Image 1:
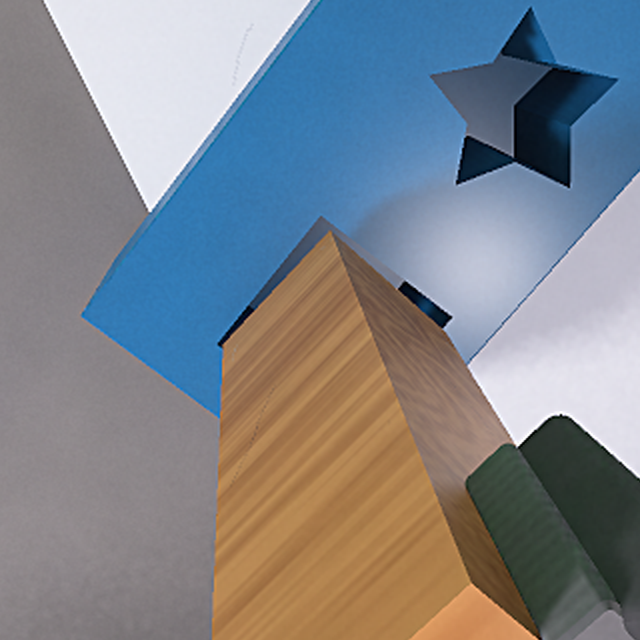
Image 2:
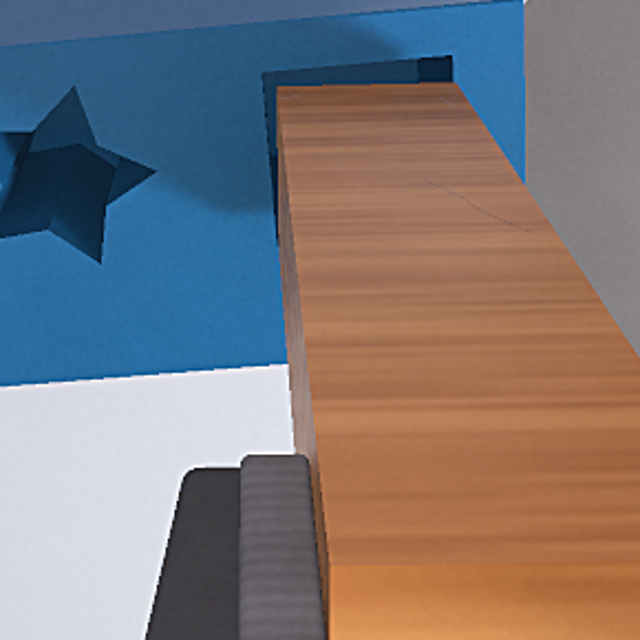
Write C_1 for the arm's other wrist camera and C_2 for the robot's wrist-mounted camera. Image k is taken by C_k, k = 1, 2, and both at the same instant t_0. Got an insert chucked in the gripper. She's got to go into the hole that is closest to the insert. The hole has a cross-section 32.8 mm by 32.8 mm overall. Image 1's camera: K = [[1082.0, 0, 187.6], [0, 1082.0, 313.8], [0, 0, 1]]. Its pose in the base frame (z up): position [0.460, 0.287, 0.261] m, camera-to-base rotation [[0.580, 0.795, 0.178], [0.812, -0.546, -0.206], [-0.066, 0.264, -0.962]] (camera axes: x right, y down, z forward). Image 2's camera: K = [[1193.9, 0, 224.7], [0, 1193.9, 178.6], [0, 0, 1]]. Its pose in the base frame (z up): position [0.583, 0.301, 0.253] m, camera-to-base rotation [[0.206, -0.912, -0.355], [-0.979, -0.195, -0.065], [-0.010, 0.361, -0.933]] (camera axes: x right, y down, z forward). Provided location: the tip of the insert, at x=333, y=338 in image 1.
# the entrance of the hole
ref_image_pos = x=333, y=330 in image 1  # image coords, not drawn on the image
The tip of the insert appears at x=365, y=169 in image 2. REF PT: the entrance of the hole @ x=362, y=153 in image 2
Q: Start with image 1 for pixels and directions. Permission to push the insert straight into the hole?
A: Not yet. Twist the insert 4° anticlockwise, as seen from its tail end. Then slide it straight in.
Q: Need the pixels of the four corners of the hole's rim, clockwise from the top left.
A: x=320, y=215, x=452, y=317, x=345, y=440, x=216, y=344
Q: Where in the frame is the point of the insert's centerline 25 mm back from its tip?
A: x=346, y=383
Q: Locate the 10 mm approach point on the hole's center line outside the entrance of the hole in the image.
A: x=336, y=345
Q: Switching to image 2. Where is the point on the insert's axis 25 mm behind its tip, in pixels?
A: x=381, y=222
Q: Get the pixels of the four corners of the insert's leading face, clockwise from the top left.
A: x=276, y=86, x=456, y=82, x=449, y=248, x=278, y=251
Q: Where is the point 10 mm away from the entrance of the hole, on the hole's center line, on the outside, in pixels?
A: x=367, y=173
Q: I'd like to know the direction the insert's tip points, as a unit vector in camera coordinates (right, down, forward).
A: [0.01, -0.33, 0.94]
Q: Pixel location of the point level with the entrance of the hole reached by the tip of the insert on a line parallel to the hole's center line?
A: x=361, y=156
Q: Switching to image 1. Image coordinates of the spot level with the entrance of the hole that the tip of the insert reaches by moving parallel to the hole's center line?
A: x=331, y=328
